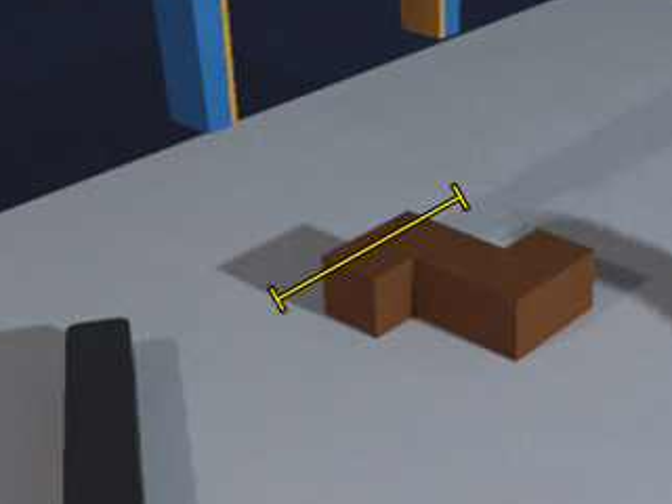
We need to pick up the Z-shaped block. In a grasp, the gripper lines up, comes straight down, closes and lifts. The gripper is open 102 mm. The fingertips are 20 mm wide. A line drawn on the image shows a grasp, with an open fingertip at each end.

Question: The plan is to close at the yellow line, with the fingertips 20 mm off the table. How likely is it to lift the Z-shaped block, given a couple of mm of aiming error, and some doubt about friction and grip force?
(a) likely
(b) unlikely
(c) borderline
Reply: a
